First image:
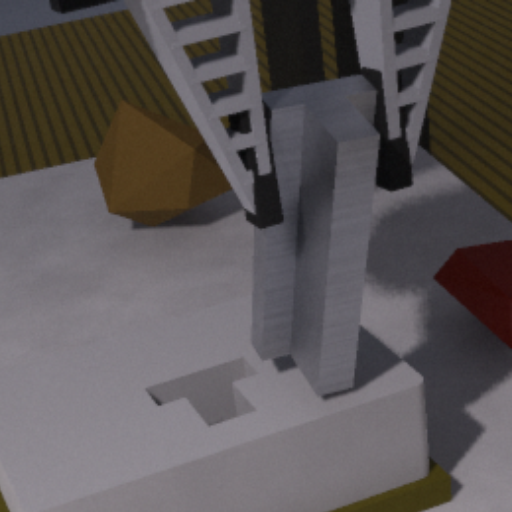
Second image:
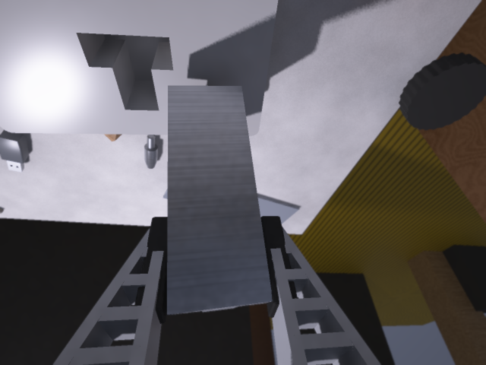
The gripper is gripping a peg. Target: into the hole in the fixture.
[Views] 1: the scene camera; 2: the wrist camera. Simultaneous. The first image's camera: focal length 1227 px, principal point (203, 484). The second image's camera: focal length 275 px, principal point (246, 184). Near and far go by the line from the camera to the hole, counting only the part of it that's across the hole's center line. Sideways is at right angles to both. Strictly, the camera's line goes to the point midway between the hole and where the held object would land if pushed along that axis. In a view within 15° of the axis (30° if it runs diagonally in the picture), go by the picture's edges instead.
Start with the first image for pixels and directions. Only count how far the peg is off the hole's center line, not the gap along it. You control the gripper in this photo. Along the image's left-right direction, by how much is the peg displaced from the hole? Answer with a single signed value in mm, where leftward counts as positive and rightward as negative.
-32.8 mm
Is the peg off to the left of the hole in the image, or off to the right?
It's off to the right.
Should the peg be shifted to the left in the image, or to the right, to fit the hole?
It should be shifted to the left.
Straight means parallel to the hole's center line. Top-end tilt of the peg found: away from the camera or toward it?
The top end is tilted 12° toward the camera.
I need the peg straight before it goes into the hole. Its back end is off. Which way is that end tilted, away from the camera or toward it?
Toward the camera.
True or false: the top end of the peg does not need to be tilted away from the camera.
False
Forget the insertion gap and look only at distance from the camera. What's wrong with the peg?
Too close to the camera.
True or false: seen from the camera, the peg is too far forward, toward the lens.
True
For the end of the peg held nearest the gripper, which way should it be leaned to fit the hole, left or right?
left
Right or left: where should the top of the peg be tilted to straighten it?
left
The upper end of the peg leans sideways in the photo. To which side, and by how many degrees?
Right, 8°
